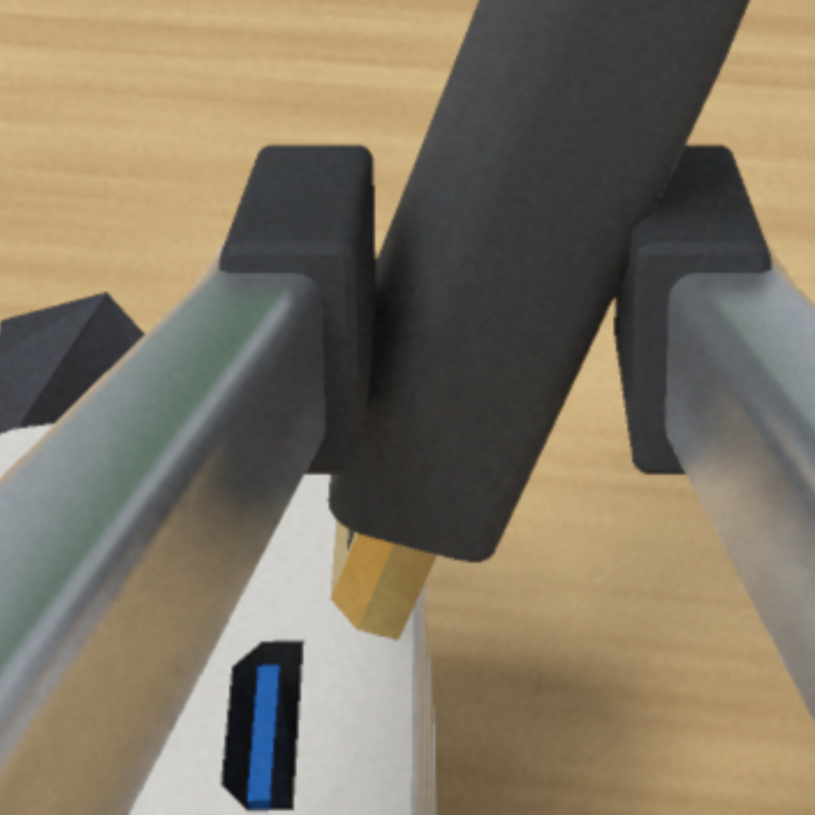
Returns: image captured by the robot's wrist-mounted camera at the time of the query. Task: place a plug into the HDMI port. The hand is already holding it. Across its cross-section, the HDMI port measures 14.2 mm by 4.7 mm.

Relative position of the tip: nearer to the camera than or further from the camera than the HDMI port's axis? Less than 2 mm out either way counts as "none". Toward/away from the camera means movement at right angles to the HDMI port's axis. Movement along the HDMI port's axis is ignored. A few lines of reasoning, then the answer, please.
Tip at (366, 558), HDMI port at (262, 722)
Gap along the axis ≈ 9.6 mm
Pushed straight in, it lands at (375, 662)
Its miss has a component of 45.2 px further from the camera
Scale that way ≈ 11.57 px/mm
Offset = 45.2 / 11.57 = 3.9 mm
Answer: Further
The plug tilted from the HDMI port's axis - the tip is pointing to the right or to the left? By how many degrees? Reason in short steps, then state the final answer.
Tip at (366, 558)
30 mm back along its center line: (530, 177)
If it were straight, that would be at (332, 174)
The difference has a component of 198.6 px to the right
At about 17.78 px/mm, that's 198.6 / 17.78 = 11.2 mm
Its top leans asin(11.2 / 30) = 22° that way, so its tip points to the left
Answer: 22 degrees left
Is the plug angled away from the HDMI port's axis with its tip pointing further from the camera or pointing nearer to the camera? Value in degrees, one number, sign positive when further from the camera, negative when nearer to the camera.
-1
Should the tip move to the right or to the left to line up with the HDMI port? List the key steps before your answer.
Tip at (366, 558), HDMI port at (262, 722)
Gap along the axis ≈ 9.6 mm
Pushed straight in, it lands at (375, 662)
Its miss has a component of 119.3 px to the right
Scale that way ≈ 15.39 px/mm
Offset = 119.3 / 15.39 = 7.8 mm
Answer: Left
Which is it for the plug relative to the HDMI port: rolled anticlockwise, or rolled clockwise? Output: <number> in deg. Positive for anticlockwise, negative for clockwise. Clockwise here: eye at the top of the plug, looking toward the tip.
-1
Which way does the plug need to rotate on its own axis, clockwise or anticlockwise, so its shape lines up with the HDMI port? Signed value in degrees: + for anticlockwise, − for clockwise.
1
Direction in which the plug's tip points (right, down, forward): [-0.34, 0.79, 0.51]
